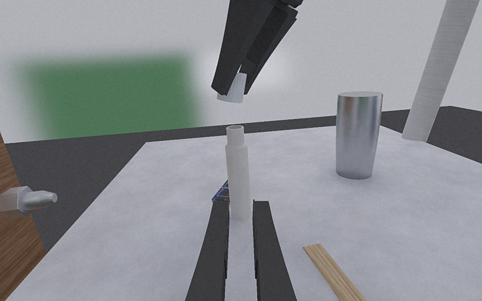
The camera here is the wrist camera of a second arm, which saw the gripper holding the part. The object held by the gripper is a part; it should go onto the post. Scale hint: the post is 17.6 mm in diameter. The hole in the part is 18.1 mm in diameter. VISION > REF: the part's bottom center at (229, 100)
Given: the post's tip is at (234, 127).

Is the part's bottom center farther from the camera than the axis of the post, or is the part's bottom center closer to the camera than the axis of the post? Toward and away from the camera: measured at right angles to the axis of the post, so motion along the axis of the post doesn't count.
closer
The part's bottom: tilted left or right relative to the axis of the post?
left
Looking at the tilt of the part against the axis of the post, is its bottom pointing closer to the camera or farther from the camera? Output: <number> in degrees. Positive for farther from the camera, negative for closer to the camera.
-1
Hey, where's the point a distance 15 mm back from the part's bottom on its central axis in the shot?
(231, 84)
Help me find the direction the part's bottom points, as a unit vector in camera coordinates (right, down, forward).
[-0.15, 0.94, 0.29]
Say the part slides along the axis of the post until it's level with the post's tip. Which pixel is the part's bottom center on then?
(231, 130)
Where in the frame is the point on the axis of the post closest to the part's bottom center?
(232, 98)
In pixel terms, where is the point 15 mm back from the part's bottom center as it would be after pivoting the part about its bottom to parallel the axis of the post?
(228, 84)
